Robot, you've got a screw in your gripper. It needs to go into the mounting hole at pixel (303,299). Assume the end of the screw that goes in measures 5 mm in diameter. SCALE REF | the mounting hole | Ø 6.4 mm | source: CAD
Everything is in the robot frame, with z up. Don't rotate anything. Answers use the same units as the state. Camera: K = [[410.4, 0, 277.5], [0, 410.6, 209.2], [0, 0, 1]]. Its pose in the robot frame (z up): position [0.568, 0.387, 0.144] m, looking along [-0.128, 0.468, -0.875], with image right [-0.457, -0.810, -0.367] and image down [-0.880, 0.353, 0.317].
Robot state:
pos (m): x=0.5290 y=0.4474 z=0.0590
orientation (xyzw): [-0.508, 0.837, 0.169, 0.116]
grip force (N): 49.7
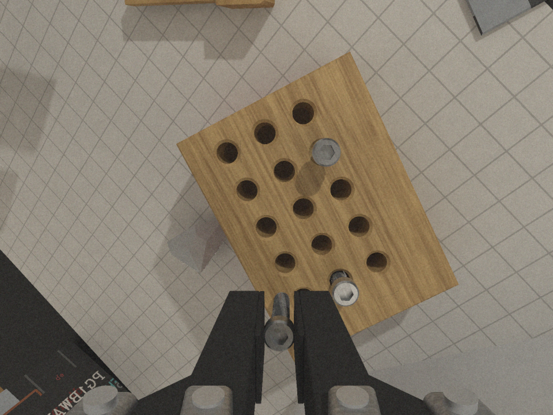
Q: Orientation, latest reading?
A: [-0.508, 0.837, 0.169, 0.116]

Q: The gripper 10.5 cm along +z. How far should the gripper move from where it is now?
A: x=0.0000 y=0.0000 z=0.1050
